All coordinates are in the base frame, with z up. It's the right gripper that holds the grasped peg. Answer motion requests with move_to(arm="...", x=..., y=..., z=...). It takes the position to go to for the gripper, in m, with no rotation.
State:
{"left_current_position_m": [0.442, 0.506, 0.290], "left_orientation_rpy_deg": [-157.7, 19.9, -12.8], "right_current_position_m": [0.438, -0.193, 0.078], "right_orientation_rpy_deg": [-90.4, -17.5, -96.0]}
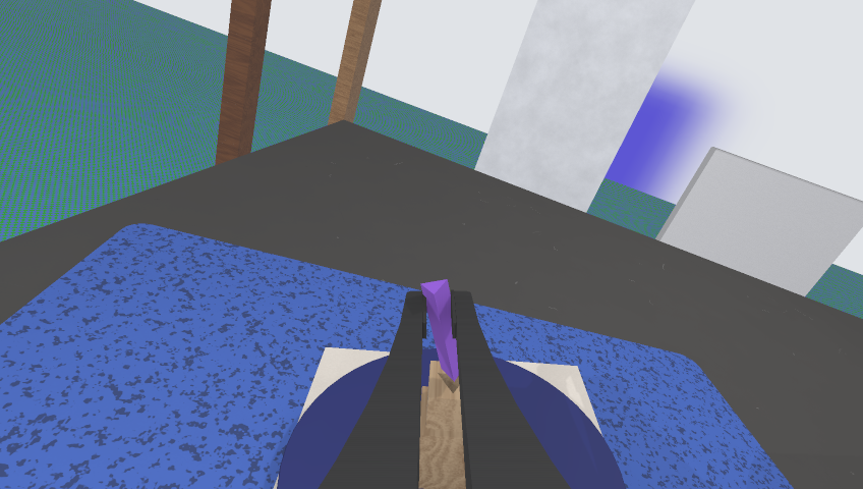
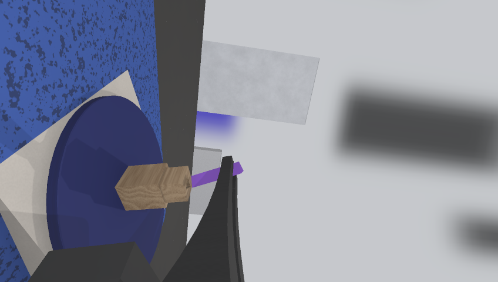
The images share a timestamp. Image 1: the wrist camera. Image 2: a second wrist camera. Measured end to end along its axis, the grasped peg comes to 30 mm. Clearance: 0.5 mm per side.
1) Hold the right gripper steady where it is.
move_to(arm="right", x=0.438, y=-0.193, z=0.078)
